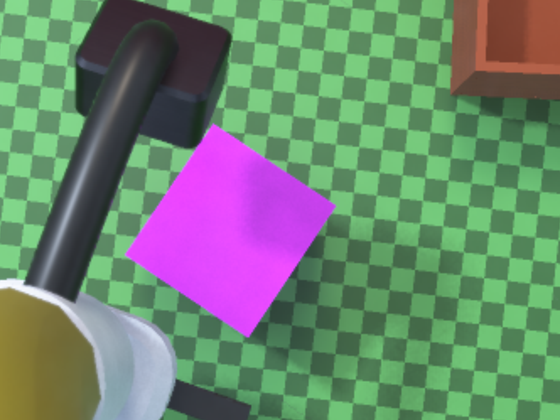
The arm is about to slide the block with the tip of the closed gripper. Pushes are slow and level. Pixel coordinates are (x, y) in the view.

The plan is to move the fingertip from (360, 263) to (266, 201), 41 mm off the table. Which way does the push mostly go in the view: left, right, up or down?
left

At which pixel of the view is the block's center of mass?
(231, 236)

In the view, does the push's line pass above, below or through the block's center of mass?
Above it

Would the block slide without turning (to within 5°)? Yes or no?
No
